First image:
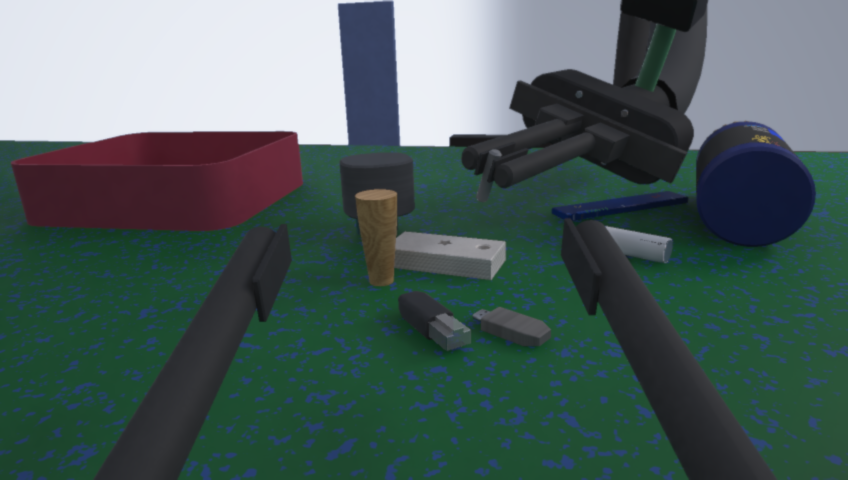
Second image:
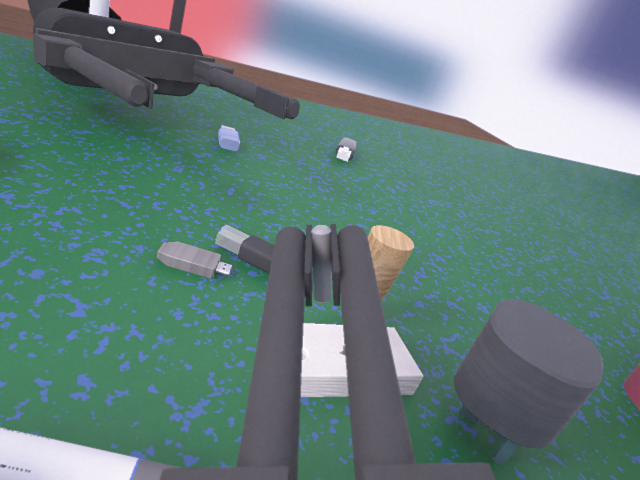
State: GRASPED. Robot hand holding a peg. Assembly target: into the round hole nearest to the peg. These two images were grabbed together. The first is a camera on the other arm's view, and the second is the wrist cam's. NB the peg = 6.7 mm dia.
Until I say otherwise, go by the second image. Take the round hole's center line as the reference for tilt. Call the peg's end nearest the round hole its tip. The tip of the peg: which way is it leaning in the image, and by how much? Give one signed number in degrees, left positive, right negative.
-19°
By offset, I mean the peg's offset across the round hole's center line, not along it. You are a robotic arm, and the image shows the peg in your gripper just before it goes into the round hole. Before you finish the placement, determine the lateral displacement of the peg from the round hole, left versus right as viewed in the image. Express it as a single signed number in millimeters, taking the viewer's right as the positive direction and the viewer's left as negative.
+1 mm
